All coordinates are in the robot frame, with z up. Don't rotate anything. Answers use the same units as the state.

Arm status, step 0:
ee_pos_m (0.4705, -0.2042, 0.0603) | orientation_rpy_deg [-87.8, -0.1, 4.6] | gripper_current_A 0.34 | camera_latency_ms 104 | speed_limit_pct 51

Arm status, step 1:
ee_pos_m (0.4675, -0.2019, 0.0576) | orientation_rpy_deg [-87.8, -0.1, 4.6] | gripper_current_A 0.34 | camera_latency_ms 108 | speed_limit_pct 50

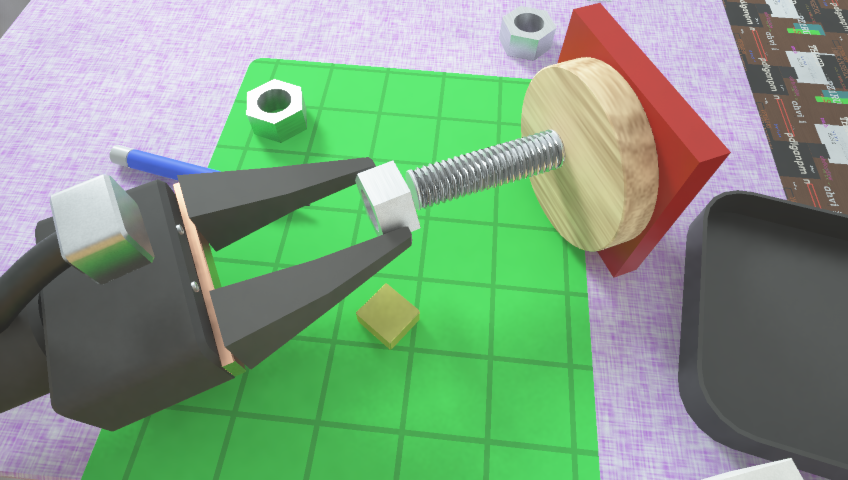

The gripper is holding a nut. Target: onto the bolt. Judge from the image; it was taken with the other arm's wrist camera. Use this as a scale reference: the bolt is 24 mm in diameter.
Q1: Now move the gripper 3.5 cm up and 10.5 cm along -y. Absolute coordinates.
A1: (0.4675, -0.3069, 0.0926)
